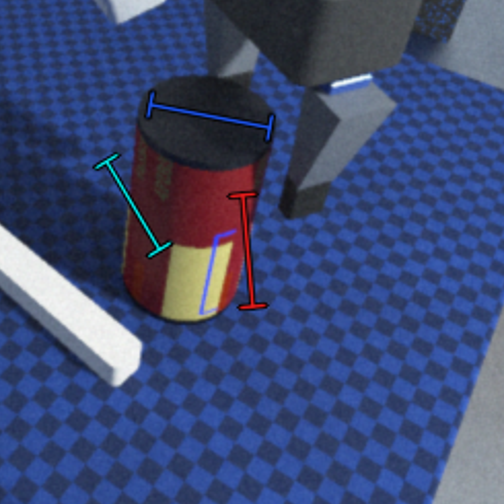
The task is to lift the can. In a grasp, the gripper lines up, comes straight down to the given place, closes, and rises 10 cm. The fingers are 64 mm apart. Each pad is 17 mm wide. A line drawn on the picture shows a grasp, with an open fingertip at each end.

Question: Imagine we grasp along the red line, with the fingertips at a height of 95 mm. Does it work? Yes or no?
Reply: No
